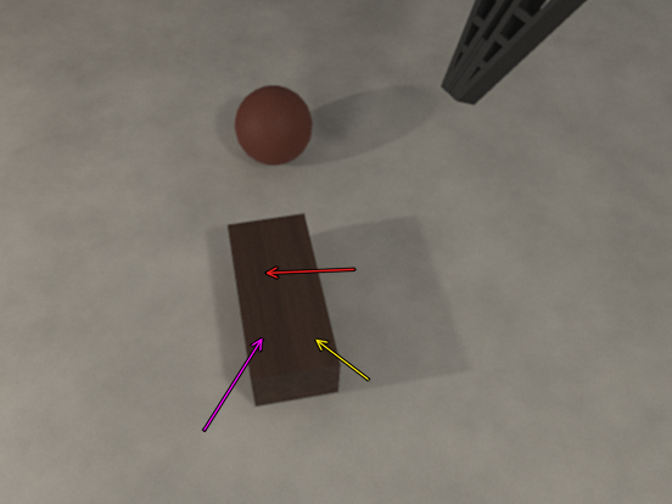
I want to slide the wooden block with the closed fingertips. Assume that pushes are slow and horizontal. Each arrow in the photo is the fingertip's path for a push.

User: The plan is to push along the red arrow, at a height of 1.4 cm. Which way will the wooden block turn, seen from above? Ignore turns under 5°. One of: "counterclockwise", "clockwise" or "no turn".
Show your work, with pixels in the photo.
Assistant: The push goes from (354, 269) to (267, 273).
In the photo, it goes mostly left.
The center of mass is at (281, 305).
The push's line passes above the center of mass.
Pushing left, above the center of mass, turns it counterclockwise.
Answer: counterclockwise
